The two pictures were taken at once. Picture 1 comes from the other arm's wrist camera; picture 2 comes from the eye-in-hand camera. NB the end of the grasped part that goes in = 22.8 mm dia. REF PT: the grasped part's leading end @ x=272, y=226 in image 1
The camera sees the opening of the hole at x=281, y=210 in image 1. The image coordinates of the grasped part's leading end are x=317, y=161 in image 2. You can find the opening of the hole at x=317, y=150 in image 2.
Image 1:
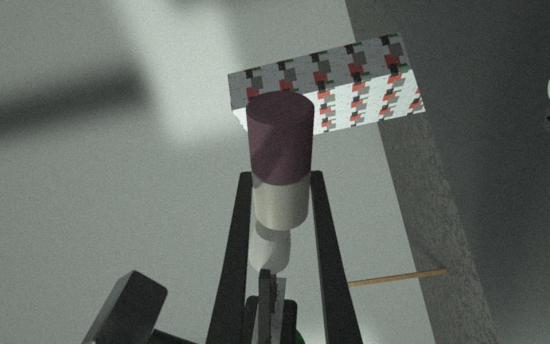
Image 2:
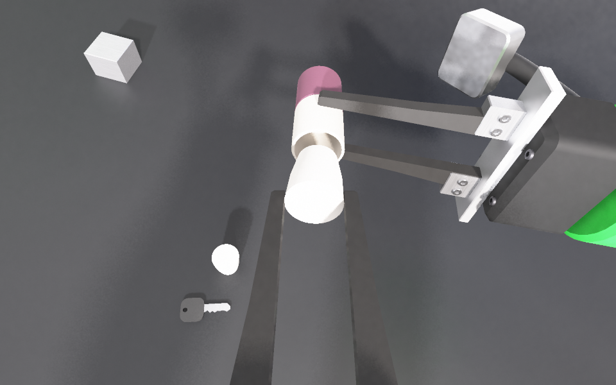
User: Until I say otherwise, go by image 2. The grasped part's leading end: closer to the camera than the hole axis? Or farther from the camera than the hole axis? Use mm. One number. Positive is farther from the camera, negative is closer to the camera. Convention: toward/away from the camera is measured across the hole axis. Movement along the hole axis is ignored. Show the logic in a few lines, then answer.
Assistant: Image 2: leading end at x=317, y=161, hole at x=317, y=150
Image 1: leading end at x=272, y=226, hole at x=281, y=210
Let g be the gap along the axis, d the offset away from image 2's camera, and s the offset to the right in image 2
s ≈ -0.1 mm
In image 2 it looks 5.1 mm out along the axis: 0.67 g + 0.74 d = 5.1
In image 1 it looks -4.9 mm across the axis (right is positive): 0.99 d - 0.1 s = -4.9
Solving: g = 13.1 mm, d = -5.0 mm
=> -5.0
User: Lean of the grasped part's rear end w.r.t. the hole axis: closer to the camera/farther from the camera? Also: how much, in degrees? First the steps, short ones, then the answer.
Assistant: If it were straight, the grasped part would be seen about 44° from end-on
It's seen about 38° from end-on
Its rear end leans 44 - 38 = 6° closer to the camera, so its leading end points farther from the camera
=> Closer, 6 degrees
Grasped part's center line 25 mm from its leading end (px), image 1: x=269, y=253
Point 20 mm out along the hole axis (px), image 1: x=282, y=235
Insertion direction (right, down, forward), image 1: [-0.02, -0.77, -0.64]
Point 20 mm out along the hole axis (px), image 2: x=317, y=180
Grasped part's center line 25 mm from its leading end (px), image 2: x=314, y=199
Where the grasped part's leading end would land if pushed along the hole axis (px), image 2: x=318, y=142
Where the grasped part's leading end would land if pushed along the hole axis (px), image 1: x=271, y=209
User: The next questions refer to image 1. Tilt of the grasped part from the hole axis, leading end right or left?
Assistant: Right
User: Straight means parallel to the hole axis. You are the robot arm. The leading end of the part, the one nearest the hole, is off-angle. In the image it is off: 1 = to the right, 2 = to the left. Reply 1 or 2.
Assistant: 1
